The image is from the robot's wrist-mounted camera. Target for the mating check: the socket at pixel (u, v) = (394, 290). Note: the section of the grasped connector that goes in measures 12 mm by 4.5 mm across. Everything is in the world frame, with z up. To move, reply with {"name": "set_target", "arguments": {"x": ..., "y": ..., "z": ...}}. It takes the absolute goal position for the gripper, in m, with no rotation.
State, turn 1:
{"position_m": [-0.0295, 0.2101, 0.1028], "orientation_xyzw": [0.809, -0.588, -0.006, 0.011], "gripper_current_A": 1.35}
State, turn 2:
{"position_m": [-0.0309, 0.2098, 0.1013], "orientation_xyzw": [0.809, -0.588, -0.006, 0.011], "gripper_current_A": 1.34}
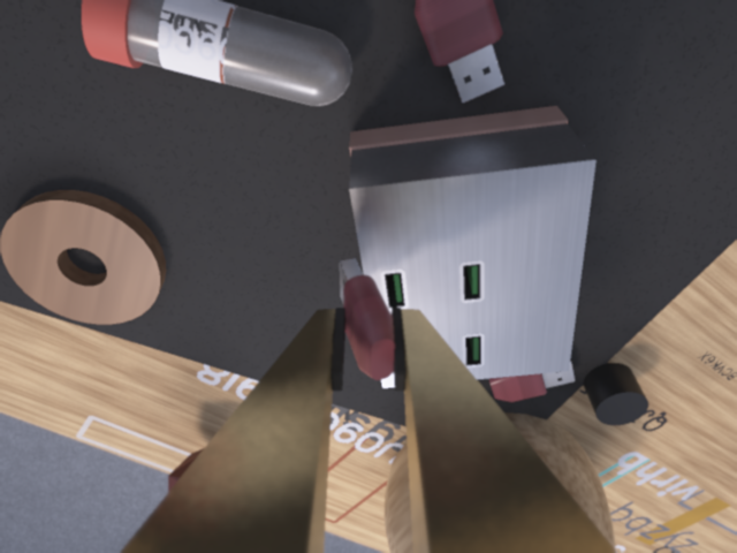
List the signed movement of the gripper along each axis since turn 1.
[-0.0014, -0.0003, -0.0015]
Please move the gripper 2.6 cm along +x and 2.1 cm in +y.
{"name": "set_target", "arguments": {"x": -0.0049, "y": 0.2308, "z": 0.1013}}
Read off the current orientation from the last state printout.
[0.809, -0.588, -0.006, 0.011]
